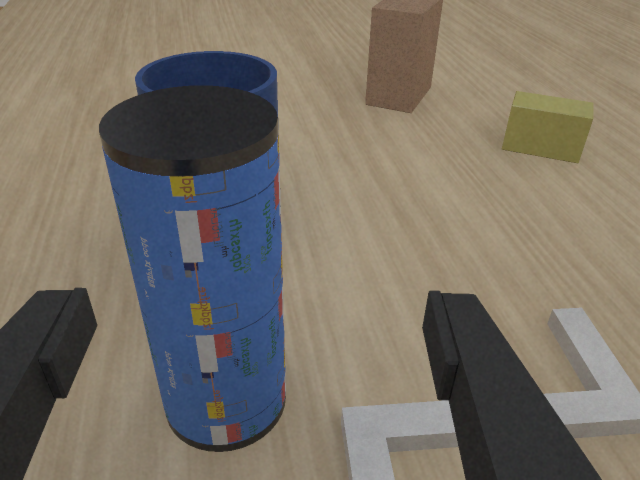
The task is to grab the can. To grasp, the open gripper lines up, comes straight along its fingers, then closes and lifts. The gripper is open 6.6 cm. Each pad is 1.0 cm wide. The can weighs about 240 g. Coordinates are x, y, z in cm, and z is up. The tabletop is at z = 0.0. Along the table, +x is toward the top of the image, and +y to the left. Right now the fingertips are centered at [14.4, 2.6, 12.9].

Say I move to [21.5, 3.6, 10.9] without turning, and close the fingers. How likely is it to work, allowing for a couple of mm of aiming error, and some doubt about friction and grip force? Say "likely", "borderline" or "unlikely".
unlikely

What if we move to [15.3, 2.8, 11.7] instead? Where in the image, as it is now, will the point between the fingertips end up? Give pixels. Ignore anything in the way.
[253, 318]

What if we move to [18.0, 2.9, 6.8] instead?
[268, 370]
